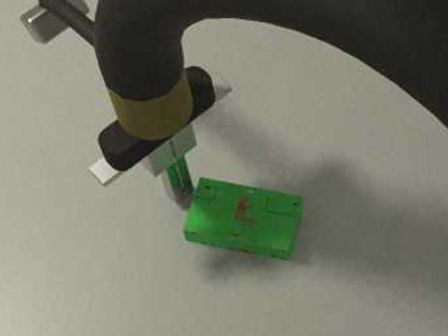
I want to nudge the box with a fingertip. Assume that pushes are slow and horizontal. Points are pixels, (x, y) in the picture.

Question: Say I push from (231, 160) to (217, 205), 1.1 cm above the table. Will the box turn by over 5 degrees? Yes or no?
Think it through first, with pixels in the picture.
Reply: In the picture, it goes mostly down.
The center of mass is at (244, 218).
The push's line passes left of the center of mass.
Pushing down, left of the center of mass, turns it counterclockwise.
Answer: Yes
